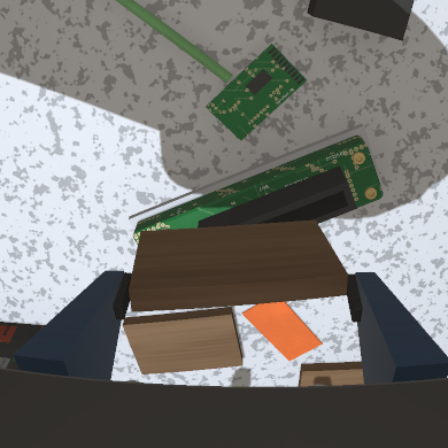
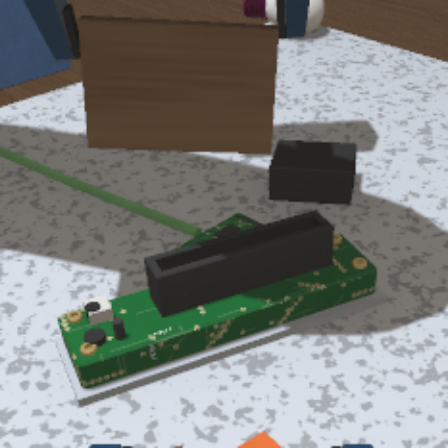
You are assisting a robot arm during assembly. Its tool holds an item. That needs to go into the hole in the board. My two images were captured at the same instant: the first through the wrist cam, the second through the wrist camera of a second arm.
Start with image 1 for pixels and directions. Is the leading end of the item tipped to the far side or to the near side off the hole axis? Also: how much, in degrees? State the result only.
far side, 6 degrees
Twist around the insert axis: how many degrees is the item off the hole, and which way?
22°, clockwise
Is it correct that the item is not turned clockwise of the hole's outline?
No
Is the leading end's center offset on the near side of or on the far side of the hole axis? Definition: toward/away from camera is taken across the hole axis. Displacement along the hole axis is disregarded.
near side
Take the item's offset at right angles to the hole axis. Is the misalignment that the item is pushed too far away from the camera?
No
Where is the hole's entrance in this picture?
(276, 225)
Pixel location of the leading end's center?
(229, 234)
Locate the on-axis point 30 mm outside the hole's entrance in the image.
(282, 267)
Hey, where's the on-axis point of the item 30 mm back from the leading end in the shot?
(237, 277)
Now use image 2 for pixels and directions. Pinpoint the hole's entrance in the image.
(241, 241)
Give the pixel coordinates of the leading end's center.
(181, 147)
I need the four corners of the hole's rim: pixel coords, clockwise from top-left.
(154, 259), (313, 214), (322, 224), (161, 270)
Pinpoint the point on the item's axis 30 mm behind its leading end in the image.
(180, 55)
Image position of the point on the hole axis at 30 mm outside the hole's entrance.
(236, 162)
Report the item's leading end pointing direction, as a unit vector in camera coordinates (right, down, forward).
[-0.06, 0.84, 0.54]
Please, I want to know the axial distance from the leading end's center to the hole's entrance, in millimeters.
29.4 mm
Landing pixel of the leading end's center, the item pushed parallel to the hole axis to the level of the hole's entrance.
(189, 223)
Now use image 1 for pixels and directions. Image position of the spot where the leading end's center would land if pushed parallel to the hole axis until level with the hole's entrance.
(230, 196)
